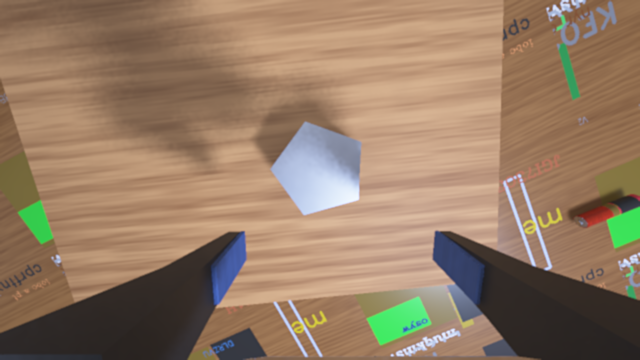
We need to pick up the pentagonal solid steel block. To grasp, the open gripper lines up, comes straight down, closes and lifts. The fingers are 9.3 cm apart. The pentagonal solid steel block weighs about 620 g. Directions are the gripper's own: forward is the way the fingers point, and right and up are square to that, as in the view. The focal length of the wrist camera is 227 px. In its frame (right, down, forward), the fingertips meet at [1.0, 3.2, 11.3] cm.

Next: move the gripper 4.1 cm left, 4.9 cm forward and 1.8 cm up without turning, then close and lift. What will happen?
A finger hits the pentagonal solid steel block on the way in.

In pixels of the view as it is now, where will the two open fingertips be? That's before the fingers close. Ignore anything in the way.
[207, 189] and [341, 189]

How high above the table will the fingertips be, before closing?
2.2 cm

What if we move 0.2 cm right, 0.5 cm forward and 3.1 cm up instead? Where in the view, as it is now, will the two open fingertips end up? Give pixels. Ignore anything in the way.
[250, 181] and [437, 181]

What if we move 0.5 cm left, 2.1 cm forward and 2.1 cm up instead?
[247, 194] and [409, 194]

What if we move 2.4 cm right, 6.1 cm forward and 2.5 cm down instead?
[303, 239] and [422, 239]

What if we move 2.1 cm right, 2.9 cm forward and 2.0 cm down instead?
[295, 254] and [441, 254]

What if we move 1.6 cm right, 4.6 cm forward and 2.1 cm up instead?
[288, 185] and [425, 185]

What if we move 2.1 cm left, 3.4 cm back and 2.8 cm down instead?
[162, 358] and [414, 357]

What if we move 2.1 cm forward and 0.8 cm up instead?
[256, 215] and [416, 215]

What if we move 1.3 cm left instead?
[220, 245] and [407, 245]
